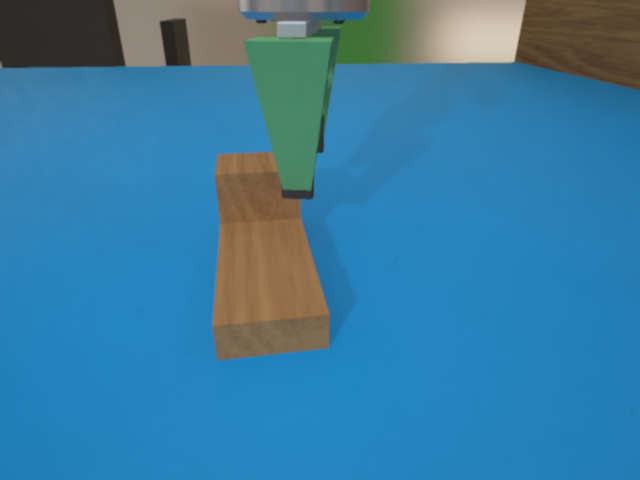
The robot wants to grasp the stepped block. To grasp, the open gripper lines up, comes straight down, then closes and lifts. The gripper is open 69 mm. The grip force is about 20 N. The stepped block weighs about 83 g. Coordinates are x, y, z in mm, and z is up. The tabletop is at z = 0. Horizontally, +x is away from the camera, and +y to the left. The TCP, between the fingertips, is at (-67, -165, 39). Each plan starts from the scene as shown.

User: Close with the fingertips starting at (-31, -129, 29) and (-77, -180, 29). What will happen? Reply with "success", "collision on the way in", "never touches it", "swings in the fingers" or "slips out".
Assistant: slips out

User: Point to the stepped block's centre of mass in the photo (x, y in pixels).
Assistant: (262, 232)

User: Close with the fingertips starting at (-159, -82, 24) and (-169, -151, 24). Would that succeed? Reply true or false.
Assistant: false

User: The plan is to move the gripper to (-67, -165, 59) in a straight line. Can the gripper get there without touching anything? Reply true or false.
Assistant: true

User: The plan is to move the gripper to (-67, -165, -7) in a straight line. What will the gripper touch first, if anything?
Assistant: The stepped block
